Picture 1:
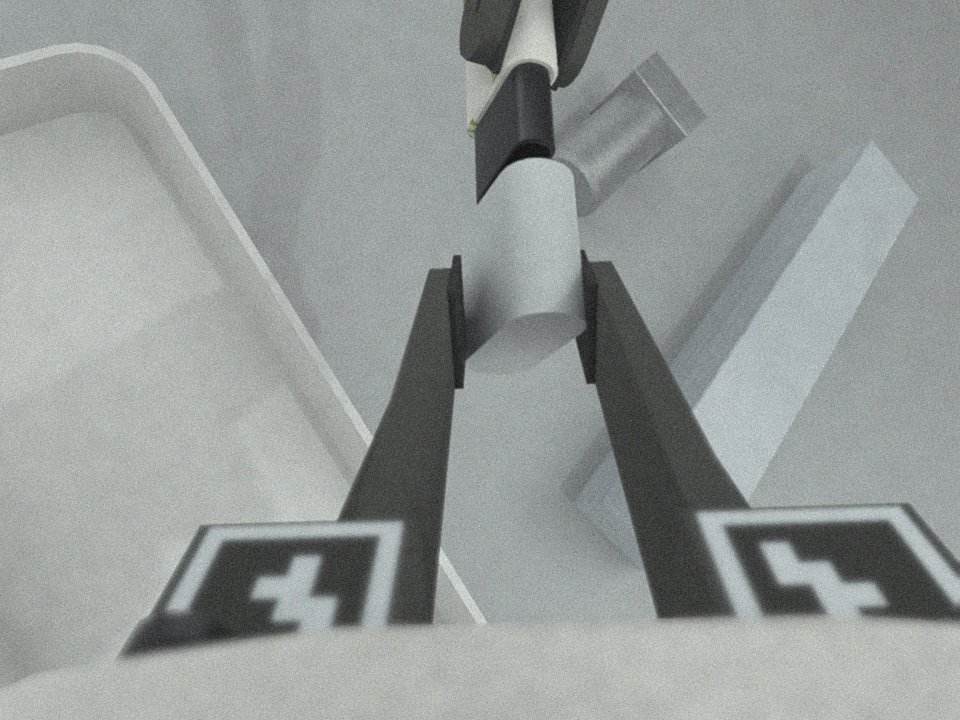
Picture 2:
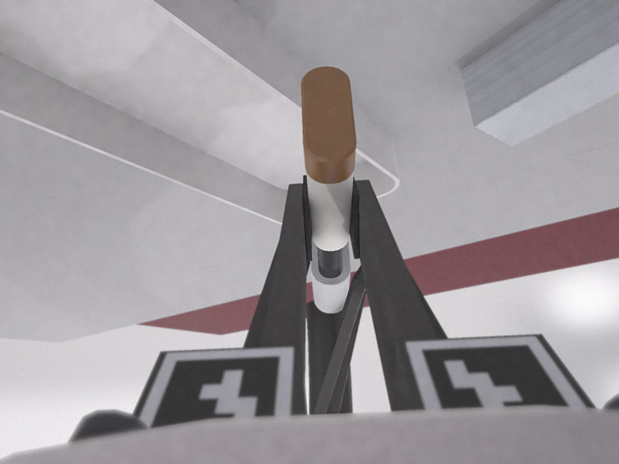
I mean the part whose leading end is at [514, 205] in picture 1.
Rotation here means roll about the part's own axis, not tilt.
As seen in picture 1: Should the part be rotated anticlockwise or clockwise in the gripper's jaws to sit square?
Anticlockwise

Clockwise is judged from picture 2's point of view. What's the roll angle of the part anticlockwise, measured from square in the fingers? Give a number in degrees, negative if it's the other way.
25

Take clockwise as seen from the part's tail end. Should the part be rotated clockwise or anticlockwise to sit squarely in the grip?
Anticlockwise

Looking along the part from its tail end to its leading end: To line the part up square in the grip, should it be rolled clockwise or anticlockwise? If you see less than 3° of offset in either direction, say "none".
Anticlockwise
